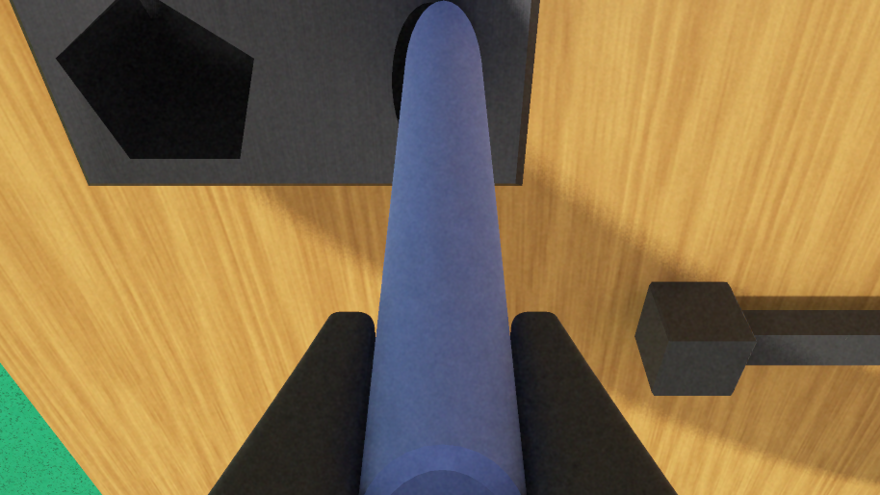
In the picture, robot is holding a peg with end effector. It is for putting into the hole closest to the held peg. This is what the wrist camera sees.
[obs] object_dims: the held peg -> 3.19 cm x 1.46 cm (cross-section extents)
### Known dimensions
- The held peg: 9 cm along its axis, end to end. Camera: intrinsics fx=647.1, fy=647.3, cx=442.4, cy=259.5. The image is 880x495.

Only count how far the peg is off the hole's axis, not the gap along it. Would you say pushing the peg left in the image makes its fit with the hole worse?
No

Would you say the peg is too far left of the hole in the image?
No
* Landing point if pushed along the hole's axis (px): (443, 83)
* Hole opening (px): (431, 88)
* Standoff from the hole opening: 0.2 mm
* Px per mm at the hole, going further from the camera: 4.9
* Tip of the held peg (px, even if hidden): (443, 84)
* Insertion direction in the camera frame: [0.00, -0.65, 0.76]
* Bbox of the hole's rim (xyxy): [391, 4, 470, 159]
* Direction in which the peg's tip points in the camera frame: [0.00, -0.65, 0.76]
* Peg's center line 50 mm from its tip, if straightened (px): (443, 254)

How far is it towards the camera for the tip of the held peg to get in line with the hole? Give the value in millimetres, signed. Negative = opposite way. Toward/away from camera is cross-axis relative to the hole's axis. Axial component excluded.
-1.0

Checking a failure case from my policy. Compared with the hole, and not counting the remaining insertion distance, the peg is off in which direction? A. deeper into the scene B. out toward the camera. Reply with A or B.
B
